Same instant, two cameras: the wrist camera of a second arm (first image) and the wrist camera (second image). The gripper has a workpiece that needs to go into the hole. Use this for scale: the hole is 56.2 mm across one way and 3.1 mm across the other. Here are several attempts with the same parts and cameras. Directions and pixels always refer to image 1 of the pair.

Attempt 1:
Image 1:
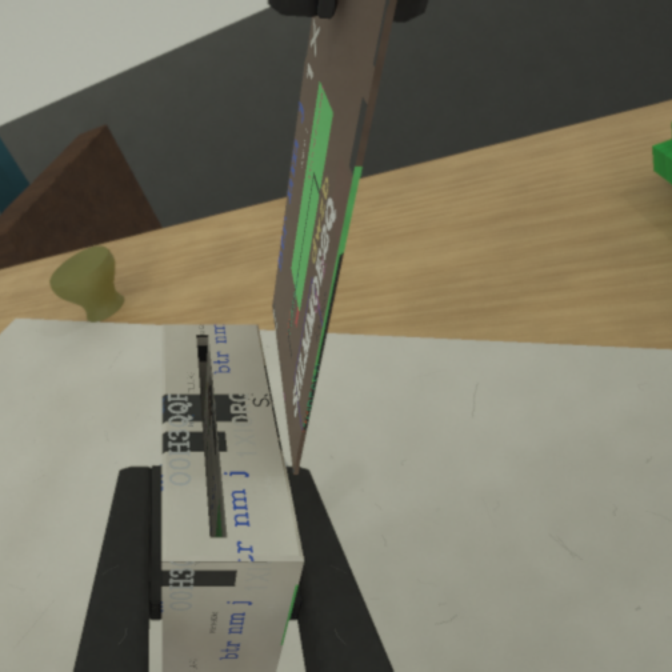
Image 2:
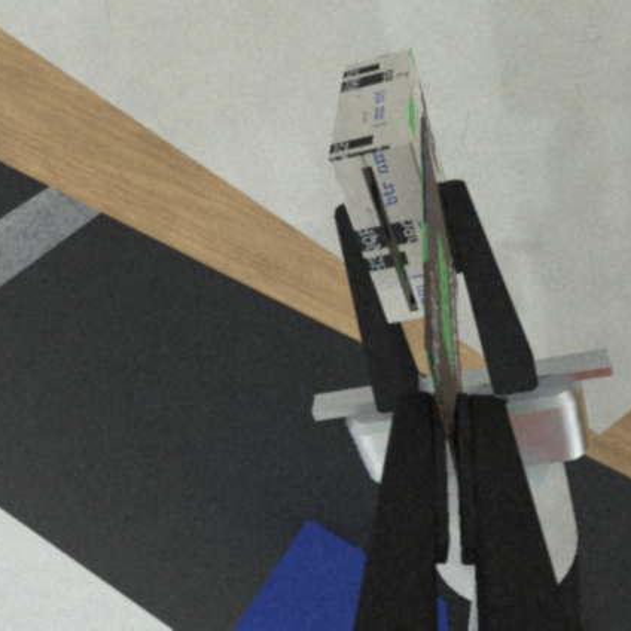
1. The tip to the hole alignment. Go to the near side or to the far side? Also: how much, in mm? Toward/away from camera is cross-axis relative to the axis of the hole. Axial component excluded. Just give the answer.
15.3 mm to the near side
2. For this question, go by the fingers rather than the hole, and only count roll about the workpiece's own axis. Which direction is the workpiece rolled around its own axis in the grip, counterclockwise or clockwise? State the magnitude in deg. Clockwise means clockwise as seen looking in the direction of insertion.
13° counterclockwise
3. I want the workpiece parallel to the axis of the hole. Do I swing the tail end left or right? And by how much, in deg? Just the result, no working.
0°
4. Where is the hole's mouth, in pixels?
x=209, y=419
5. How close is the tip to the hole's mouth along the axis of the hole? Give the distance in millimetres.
0.1 mm

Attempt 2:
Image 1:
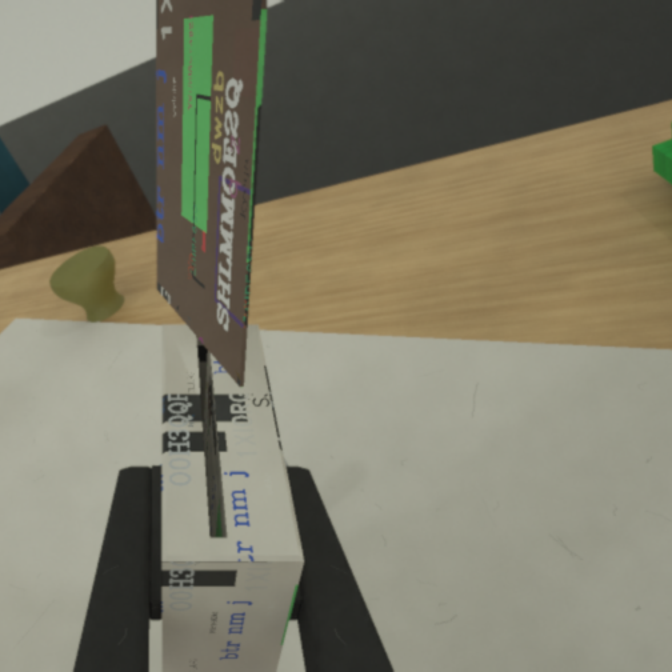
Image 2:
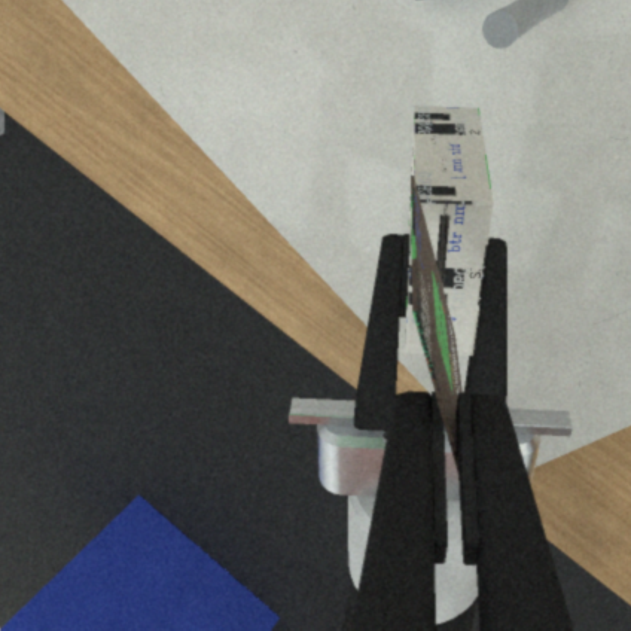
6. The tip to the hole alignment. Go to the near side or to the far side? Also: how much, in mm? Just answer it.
17.7 mm to the near side
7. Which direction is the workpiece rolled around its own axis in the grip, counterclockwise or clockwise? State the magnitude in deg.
17° counterclockwise
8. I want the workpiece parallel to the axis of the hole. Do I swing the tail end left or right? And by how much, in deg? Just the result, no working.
1° right
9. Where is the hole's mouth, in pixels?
x=209, y=419
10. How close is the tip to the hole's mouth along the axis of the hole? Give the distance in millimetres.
9.1 mm
